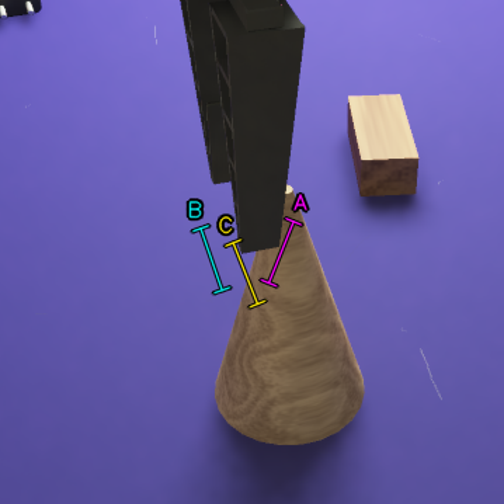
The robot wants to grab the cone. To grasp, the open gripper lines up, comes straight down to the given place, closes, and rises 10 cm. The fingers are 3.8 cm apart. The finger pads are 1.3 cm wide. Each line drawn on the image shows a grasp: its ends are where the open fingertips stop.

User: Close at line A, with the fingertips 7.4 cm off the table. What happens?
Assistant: It's held firmly, and lifts cleanly.
